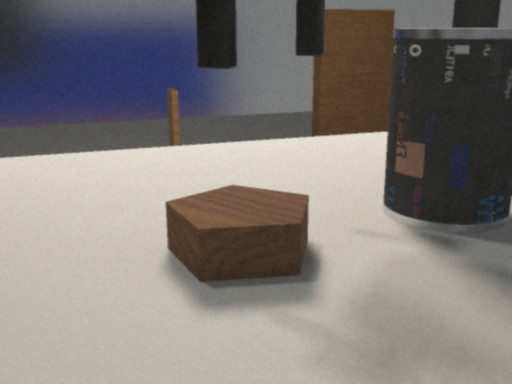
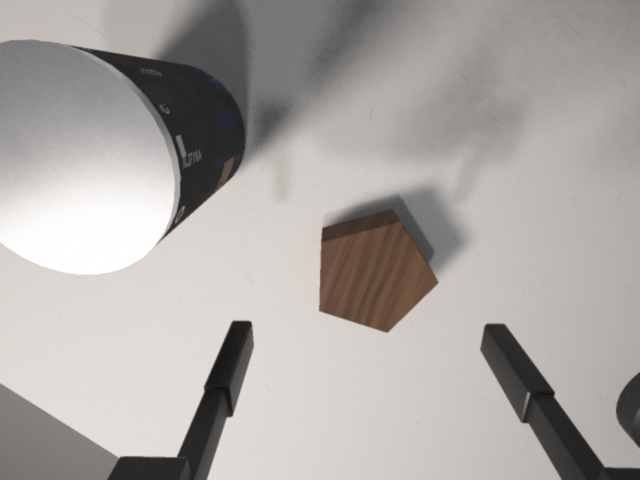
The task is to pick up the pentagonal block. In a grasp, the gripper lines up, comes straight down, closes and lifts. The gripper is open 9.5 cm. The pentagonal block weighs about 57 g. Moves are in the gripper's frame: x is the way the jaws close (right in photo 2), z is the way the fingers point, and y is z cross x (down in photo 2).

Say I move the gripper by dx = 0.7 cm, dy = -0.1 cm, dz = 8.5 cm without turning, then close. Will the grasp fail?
No.

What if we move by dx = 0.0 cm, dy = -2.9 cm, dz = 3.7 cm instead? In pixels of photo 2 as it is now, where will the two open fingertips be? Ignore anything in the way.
(263, 237) and (462, 238)
